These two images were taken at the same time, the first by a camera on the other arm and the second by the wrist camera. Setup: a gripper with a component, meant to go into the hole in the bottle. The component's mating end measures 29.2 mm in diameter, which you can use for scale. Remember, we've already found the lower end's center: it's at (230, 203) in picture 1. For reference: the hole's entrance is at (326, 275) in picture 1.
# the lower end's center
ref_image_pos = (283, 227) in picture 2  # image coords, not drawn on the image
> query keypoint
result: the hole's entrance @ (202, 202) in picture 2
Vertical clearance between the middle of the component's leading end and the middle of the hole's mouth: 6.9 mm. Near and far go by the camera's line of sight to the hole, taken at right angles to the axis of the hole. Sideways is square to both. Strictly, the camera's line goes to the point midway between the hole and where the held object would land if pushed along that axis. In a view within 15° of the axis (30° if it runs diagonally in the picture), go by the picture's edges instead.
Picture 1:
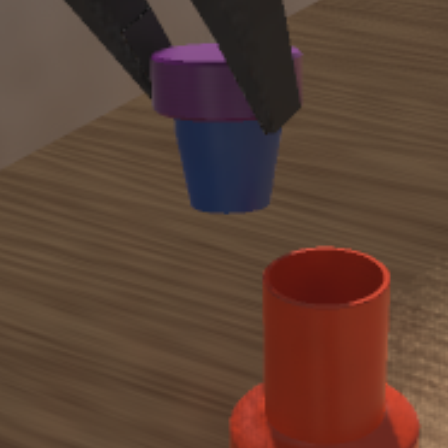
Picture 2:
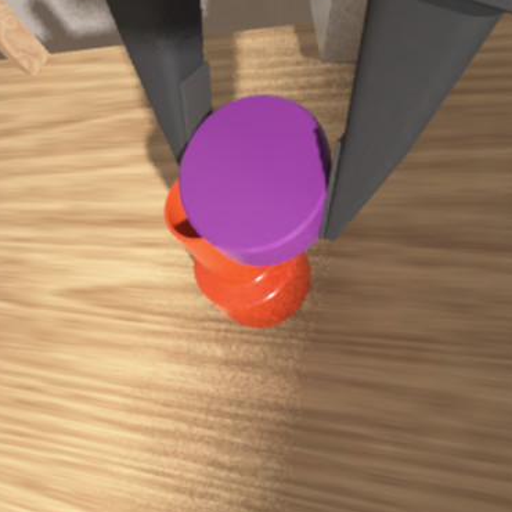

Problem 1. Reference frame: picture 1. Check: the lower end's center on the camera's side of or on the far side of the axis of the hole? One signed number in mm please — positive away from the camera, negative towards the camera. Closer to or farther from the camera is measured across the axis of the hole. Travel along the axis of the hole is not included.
30.1

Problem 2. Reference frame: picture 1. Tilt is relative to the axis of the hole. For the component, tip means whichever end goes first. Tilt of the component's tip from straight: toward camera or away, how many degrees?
Toward, 11°

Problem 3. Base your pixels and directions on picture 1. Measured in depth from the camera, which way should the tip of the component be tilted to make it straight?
Away from the camera

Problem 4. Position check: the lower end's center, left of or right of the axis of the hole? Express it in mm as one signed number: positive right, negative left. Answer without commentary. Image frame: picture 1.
-25.7

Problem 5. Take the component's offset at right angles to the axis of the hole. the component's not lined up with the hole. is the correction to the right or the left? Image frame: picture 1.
to the right

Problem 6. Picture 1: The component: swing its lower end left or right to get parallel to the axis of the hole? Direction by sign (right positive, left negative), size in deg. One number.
0
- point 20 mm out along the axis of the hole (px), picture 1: (327, 206)
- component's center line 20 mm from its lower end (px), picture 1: (228, 132)
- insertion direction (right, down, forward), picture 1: [0.02, 0.87, 0.50]
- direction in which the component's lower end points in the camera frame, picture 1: [0.02, 0.95, 0.33]
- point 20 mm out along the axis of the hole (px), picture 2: (177, 170)
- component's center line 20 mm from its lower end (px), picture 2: (270, 204)
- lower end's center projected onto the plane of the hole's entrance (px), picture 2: (288, 236)
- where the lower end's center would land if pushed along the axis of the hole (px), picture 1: (231, 225)
